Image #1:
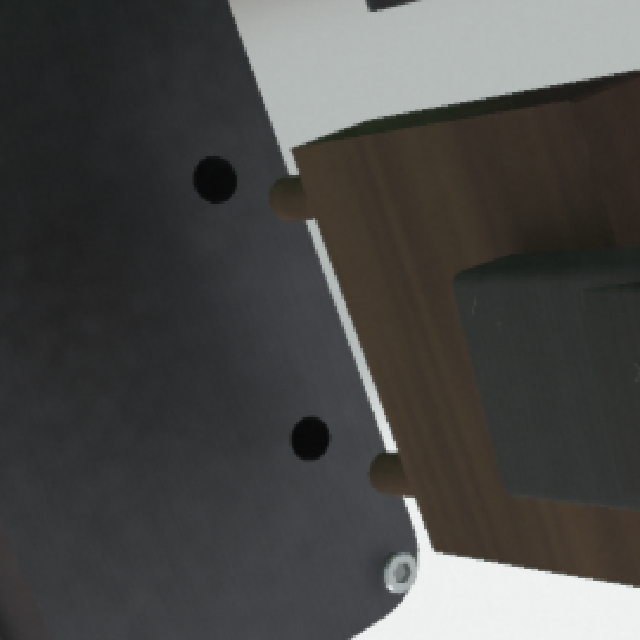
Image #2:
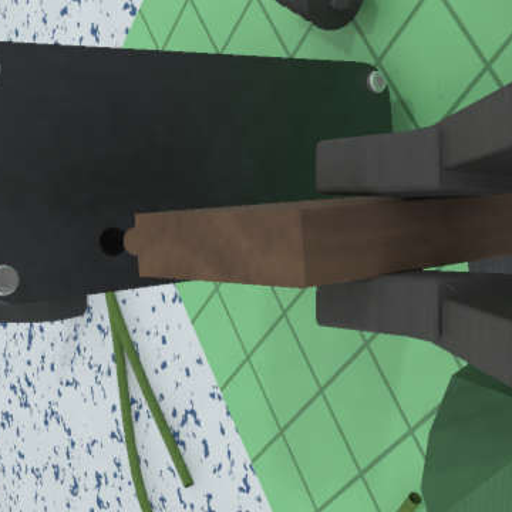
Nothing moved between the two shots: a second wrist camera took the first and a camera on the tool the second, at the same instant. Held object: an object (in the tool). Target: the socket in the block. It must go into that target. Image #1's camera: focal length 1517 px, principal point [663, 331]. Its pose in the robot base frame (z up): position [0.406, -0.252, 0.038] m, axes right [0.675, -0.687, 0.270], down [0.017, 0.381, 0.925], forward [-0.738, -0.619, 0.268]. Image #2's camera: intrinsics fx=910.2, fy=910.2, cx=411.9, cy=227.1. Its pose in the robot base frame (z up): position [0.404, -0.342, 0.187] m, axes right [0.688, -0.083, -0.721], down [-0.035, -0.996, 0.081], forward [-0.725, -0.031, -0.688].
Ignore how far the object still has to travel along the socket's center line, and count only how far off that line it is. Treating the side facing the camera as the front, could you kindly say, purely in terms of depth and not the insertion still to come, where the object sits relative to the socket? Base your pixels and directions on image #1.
Behind it

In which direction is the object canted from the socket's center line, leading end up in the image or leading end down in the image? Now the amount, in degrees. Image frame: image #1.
Down, 0.5°

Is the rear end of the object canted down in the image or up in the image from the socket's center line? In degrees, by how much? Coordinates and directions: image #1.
Up, 0.5°

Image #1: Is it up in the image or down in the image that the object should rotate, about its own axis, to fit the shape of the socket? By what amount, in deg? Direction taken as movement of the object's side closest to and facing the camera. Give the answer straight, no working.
0.0°

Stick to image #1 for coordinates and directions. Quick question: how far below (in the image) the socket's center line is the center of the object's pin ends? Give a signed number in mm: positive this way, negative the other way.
3.6

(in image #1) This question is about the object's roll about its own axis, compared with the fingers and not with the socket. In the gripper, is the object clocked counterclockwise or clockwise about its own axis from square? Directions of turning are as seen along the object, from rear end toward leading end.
Counterclockwise
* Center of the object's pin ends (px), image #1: [337, 339]
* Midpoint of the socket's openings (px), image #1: [264, 312]
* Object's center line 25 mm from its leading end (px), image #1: [449, 339]
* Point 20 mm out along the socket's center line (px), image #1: [341, 312]
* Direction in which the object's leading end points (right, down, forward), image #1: [-0.70, 0.00, 0.72]
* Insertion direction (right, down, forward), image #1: [-0.69, -0.01, 0.72]
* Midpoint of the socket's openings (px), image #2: [191, 234]
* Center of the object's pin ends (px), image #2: [217, 232]
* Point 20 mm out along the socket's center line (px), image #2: [238, 233]
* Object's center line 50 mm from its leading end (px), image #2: [367, 233]
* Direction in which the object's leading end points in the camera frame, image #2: [-0.70, 0.00, 0.72]
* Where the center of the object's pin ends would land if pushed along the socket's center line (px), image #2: [177, 233]
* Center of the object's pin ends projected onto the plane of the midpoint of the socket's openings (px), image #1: [270, 338]

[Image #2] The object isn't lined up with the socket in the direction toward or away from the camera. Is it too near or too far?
Too near

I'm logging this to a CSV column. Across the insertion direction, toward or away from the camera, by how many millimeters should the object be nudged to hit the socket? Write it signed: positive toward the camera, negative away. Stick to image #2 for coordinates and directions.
-3.7

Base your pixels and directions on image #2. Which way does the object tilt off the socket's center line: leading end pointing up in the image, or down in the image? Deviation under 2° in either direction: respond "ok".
ok
